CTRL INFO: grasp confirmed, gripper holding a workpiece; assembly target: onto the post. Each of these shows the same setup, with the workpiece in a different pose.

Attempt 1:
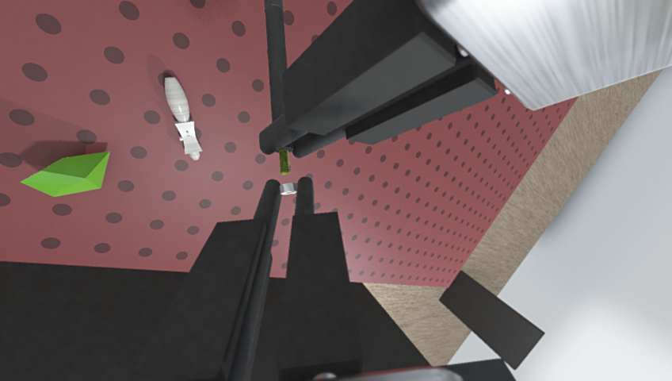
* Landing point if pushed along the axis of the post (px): (287, 173)

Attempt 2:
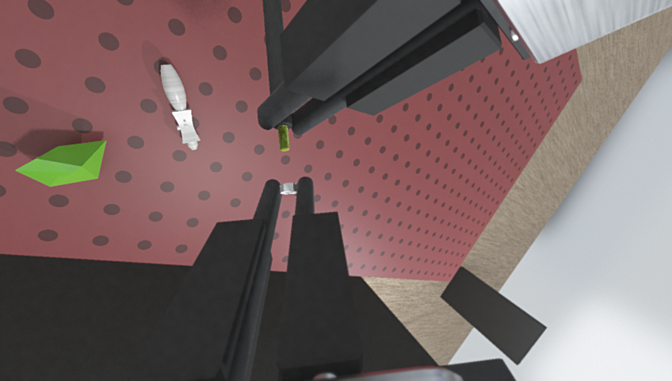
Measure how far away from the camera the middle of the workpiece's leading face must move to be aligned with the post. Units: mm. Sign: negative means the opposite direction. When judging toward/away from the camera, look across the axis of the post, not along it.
-4.2
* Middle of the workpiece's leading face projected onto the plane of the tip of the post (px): (286, 151)
